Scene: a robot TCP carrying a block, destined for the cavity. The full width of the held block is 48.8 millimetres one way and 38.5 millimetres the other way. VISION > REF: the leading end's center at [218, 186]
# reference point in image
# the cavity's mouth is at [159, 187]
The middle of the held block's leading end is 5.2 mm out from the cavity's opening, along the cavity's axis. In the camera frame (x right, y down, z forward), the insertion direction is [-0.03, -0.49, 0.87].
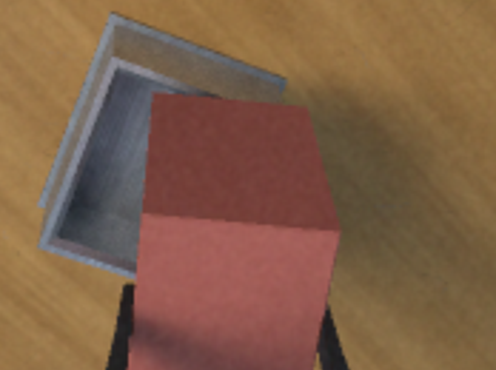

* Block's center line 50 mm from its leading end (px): [224, 288]
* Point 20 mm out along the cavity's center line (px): [160, 223]
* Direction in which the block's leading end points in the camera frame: [0.01, -0.48, 0.88]
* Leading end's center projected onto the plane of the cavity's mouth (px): [217, 177]
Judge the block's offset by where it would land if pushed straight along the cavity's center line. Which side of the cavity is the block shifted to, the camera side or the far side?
The camera side, 1 mm.
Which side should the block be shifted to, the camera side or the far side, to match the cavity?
The far side, 1 mm.
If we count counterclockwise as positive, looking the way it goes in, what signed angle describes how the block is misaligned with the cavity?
16°
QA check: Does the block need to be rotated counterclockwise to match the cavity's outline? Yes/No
No
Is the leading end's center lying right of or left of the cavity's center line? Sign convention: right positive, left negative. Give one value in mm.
15
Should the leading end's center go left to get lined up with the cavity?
Yes
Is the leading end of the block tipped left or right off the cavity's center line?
Right
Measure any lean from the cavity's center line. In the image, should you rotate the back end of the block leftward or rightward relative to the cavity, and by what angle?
Rightward, 2°
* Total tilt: 2°
